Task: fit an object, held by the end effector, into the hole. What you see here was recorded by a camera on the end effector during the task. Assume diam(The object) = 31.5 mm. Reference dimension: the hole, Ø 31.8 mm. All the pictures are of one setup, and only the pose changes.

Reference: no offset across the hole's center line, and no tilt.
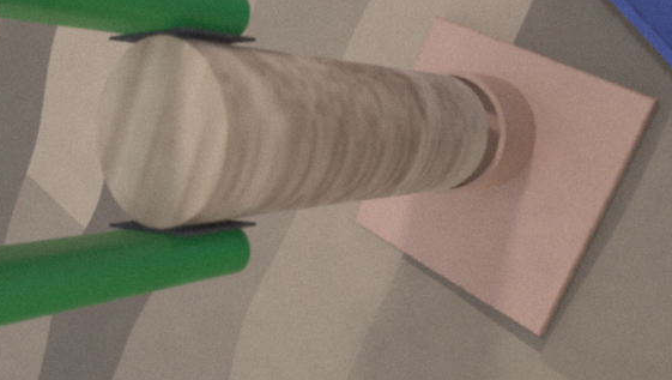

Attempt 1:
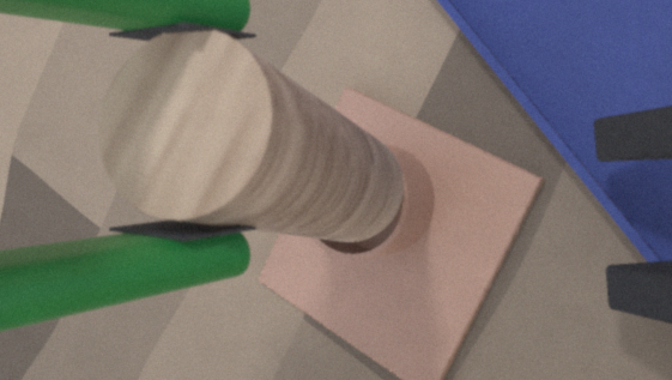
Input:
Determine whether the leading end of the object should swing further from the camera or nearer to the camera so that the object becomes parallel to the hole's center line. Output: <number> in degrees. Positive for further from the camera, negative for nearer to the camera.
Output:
-9

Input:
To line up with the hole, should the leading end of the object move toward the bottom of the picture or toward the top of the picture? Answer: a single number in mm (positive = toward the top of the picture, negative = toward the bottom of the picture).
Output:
-3.4

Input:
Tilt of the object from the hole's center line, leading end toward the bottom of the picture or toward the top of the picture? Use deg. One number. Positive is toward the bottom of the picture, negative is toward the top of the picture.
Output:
5

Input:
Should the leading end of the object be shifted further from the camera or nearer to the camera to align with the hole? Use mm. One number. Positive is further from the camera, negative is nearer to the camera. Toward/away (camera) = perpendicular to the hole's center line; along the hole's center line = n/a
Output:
0.6

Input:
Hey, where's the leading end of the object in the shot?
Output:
(348, 186)

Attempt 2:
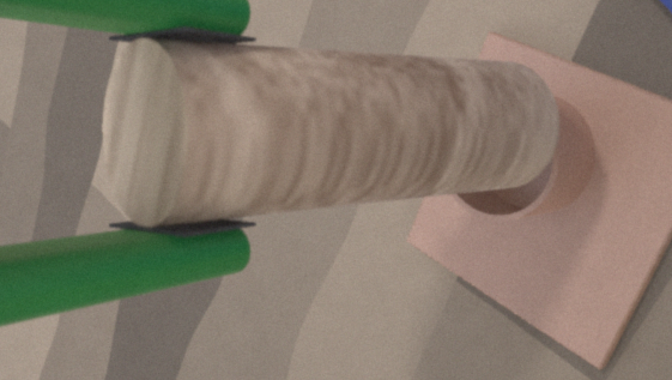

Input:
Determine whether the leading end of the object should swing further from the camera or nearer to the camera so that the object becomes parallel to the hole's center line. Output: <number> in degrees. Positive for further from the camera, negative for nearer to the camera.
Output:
8

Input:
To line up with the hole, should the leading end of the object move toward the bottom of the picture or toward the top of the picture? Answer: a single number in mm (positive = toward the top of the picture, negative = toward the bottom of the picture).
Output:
-7.8

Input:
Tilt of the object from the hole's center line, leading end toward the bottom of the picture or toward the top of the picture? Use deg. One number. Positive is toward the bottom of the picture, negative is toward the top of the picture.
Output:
0

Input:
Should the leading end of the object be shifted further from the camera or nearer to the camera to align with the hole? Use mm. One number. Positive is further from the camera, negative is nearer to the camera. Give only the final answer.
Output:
7.8

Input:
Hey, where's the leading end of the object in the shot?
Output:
(501, 124)

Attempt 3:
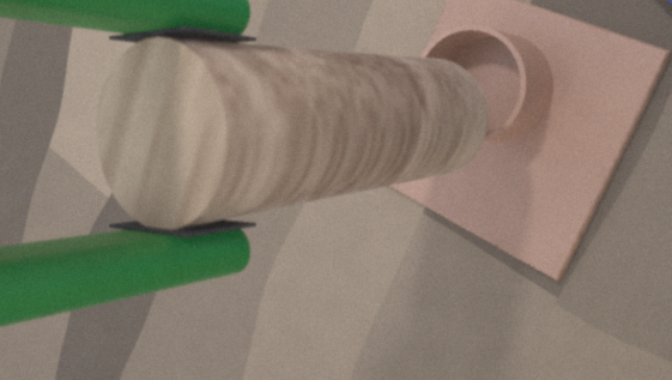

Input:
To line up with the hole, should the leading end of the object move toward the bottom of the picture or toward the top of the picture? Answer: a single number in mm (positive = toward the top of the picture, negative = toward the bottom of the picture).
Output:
9.5

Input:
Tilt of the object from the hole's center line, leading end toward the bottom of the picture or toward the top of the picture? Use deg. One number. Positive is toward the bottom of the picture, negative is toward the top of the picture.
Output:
-2

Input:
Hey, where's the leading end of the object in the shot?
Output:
(431, 117)
